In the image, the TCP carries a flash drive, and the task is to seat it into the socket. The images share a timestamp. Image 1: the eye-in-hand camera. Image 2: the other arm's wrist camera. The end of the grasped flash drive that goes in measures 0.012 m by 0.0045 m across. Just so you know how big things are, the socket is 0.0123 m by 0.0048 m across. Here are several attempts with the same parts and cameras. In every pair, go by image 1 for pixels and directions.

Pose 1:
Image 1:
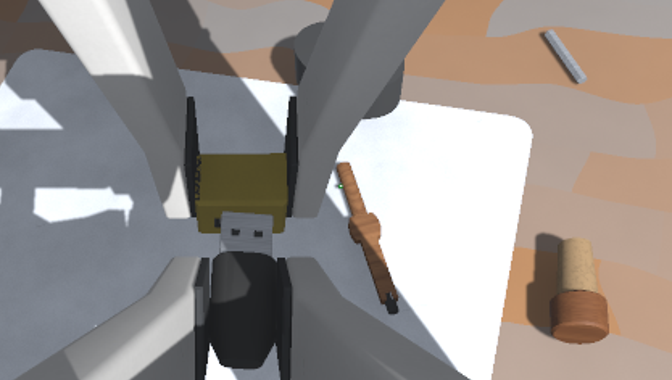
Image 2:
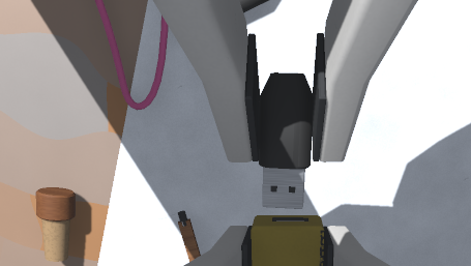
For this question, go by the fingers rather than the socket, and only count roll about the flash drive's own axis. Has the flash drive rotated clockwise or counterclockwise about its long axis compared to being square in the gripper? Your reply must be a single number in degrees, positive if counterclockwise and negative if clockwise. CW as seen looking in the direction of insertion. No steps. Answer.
-5
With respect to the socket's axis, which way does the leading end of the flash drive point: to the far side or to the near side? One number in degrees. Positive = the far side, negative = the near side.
-1
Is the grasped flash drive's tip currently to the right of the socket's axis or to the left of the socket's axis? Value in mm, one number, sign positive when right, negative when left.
2.3
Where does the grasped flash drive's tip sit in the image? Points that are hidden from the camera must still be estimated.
(246, 217)
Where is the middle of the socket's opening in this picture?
(237, 222)

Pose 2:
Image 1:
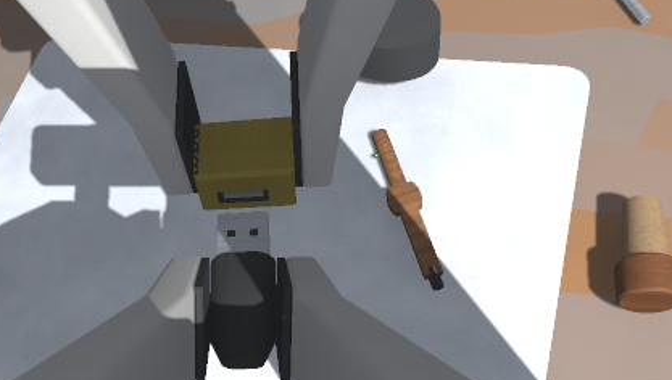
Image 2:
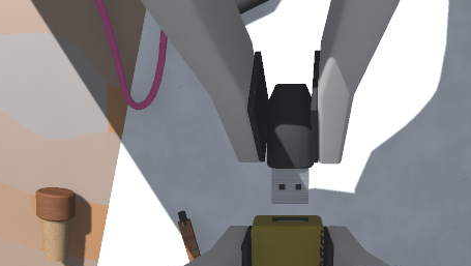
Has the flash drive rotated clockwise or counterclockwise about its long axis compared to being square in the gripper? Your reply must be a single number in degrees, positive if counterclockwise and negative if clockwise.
6
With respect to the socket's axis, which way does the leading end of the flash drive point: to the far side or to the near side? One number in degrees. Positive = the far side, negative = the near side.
0
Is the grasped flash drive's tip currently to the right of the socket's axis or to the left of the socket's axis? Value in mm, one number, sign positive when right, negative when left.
0.1
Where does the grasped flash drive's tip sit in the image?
(243, 217)
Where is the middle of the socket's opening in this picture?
(243, 196)

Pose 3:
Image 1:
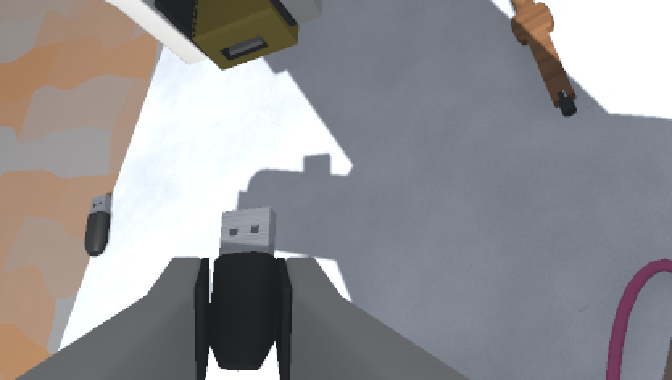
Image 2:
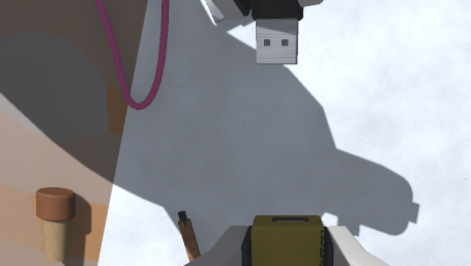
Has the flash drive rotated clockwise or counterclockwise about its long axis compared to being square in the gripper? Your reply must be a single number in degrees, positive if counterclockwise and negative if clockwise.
22
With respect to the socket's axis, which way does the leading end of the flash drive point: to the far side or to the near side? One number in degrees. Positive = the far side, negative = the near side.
-1
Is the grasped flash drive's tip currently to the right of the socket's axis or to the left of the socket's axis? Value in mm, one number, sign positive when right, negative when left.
3.6
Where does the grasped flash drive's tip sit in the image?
(249, 212)
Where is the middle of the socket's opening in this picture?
(243, 48)

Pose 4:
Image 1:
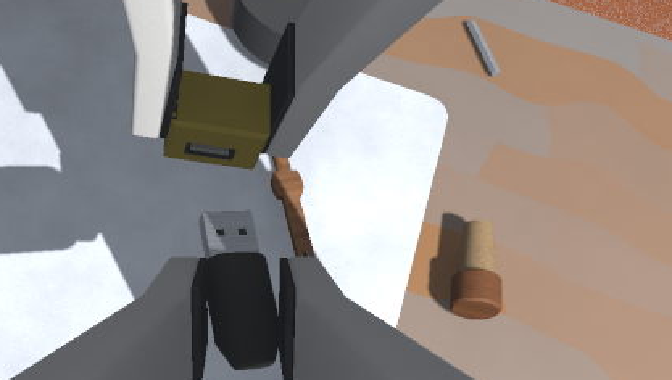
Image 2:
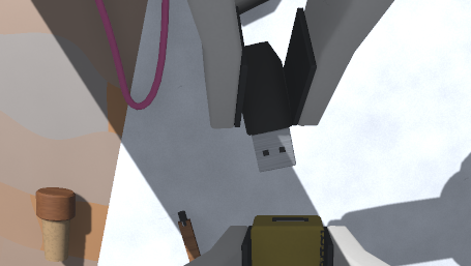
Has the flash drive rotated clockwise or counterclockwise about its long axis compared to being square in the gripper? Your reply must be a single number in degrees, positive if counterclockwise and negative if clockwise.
-16
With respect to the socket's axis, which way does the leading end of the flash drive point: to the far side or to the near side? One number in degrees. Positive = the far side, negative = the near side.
-2
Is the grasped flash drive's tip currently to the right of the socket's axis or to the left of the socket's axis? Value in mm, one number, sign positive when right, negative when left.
4.1
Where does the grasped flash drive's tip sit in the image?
(224, 215)
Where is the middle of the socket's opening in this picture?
(210, 151)

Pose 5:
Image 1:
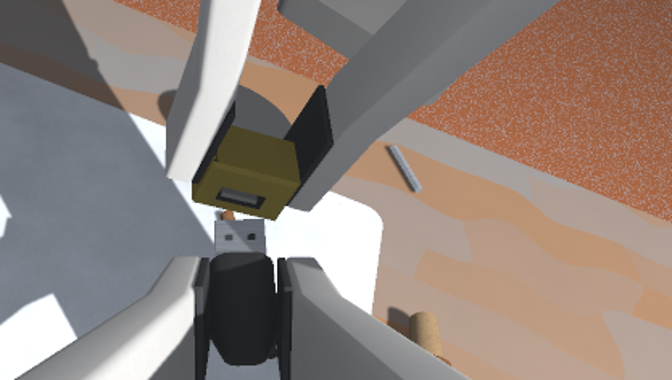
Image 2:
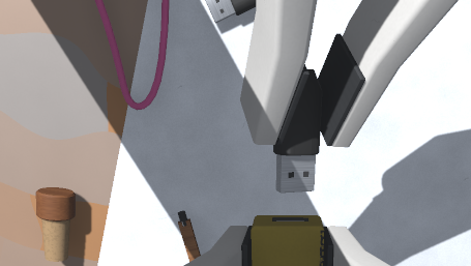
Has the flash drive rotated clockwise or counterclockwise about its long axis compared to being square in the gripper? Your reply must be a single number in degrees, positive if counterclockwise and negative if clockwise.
0
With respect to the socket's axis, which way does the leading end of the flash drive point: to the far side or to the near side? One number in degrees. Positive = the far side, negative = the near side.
0
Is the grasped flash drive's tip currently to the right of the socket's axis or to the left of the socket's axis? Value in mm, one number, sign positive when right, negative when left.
-0.9
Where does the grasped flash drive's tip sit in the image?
(239, 224)
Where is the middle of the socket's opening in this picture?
(240, 198)
